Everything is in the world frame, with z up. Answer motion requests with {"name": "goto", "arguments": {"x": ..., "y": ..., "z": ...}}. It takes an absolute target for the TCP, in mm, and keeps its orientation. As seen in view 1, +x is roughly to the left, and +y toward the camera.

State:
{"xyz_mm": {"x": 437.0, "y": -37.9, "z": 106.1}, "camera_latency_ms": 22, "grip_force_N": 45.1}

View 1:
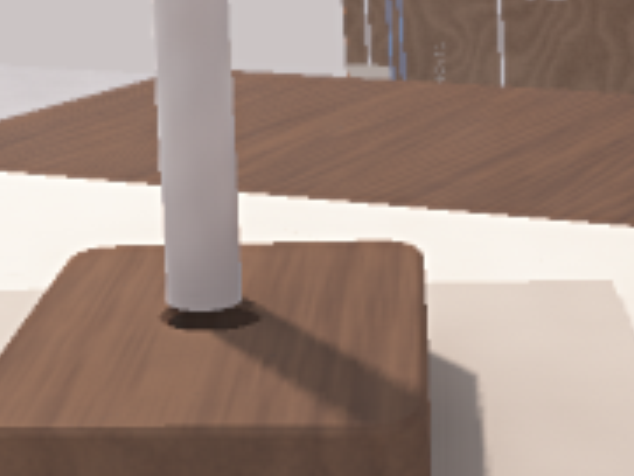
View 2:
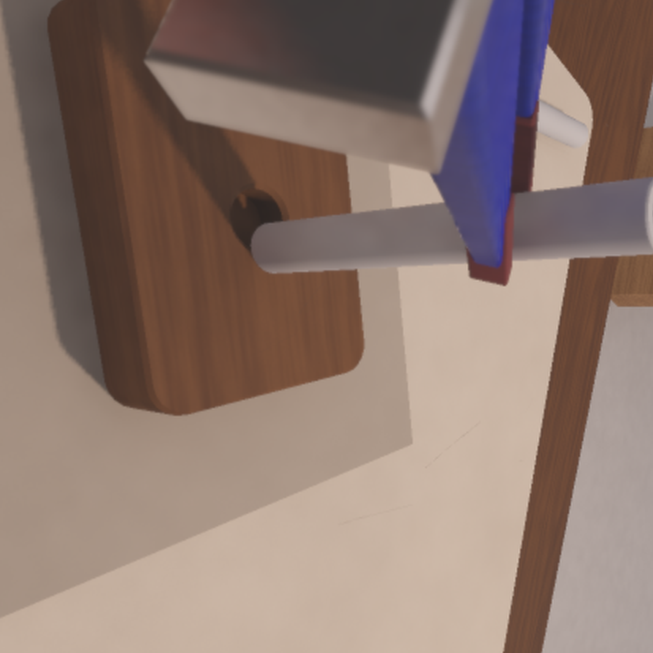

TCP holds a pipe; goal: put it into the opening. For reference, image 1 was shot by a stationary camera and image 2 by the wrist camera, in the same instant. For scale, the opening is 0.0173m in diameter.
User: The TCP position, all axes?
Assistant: {"x": 437.0, "y": -37.9, "z": 106.1}
